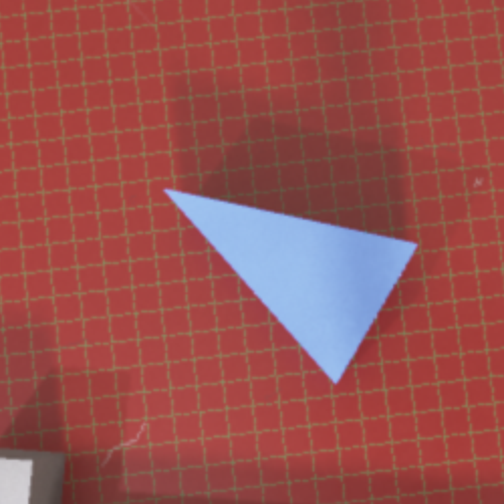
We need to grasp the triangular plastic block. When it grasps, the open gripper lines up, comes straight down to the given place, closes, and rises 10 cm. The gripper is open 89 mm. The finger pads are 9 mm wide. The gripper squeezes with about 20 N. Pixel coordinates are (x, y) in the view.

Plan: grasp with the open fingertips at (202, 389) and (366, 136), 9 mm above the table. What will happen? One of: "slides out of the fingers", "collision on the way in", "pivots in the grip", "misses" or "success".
success
